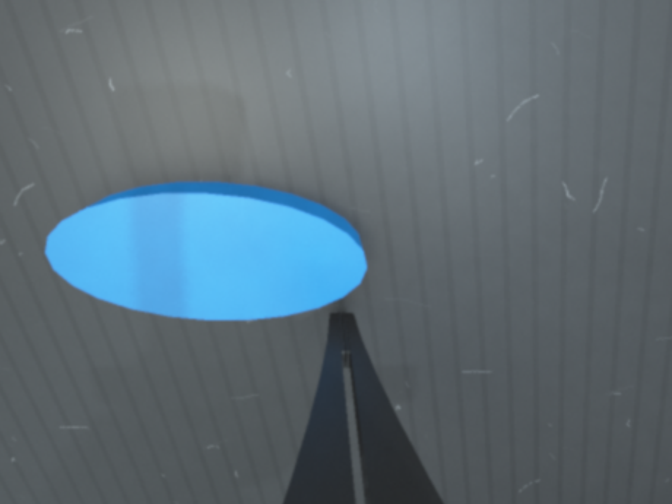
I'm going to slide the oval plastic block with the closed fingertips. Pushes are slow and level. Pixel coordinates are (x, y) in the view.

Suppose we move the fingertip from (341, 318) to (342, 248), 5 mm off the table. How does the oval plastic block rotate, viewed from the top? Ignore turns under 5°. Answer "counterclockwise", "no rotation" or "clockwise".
counterclockwise

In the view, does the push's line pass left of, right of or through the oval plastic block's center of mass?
Right of it

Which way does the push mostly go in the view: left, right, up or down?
up
